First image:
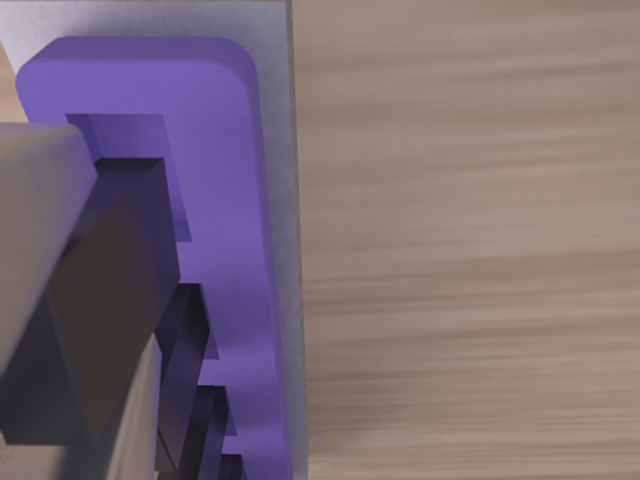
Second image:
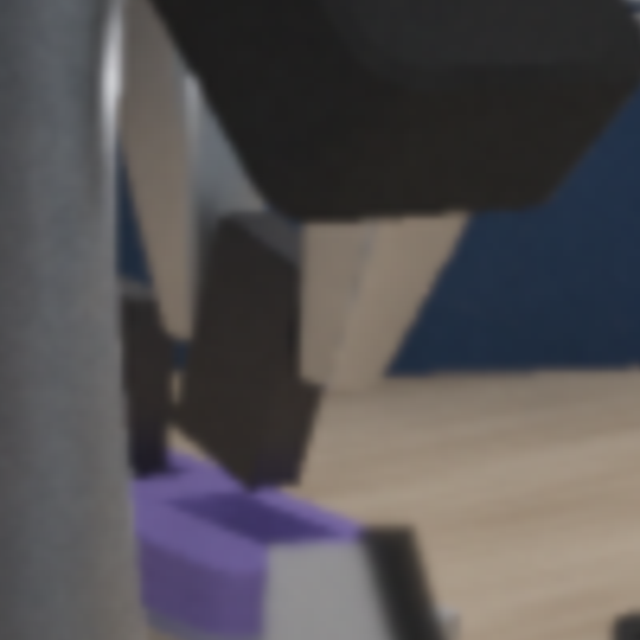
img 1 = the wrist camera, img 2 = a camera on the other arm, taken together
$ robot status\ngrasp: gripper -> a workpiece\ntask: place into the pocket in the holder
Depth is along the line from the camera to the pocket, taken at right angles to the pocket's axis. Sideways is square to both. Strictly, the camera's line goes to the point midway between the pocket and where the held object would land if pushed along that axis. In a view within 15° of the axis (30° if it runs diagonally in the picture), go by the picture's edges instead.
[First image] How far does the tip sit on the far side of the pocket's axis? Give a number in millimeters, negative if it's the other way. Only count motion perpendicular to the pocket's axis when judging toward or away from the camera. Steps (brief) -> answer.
The first image: tip at (144, 220), pocket at (135, 184)
The second image: tip at (232, 456), pocket at (251, 517)
Let g be the gap along the axis, d the offset away from the first image's camera, and s the offset to the right in the first image
s ≈ 3.2 mm
In the first image it looks 3.7 mm out along the axis: 0.65 g + 0.76 d - 0.02 s = 3.7
In the second image it looks 7.5 mm out along the axis: 0.97 g + 0.26 d - 0.03 s = 7.5
Solving: g = 8.4 mm, d = -2.3 mm
Answer: -2.3

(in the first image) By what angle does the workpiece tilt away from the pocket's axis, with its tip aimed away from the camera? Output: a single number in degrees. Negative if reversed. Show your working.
If it were straight, the workpiece would be seen about 44° from end-on
It's seen about 31° from end-on
Its rear end leans 44 - 31 = 13° closer to the camera, so its tip points farther from the camera
Answer: 13

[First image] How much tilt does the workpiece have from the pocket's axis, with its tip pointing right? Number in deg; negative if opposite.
8
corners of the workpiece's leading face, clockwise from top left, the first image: (102, 156), (164, 156), (181, 276), (126, 276)
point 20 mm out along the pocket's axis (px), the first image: (83, 282)
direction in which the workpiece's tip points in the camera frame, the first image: [0.01, -0.44, 0.90]
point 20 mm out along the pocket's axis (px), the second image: (263, 364)
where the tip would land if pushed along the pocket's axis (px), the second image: (227, 521)
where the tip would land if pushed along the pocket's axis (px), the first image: (160, 184)

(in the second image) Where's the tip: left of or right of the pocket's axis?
left

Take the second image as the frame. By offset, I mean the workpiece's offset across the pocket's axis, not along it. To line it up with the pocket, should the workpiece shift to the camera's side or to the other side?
the other side

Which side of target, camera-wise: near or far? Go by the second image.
Near.
